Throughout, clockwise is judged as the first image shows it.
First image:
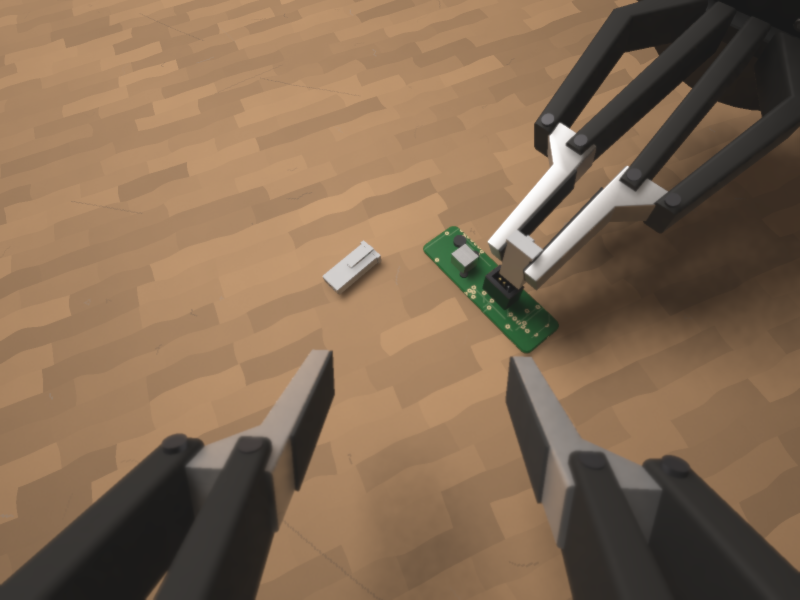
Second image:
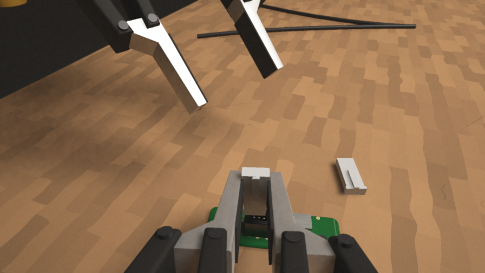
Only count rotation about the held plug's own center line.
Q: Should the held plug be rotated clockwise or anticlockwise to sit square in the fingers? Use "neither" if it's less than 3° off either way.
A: neither
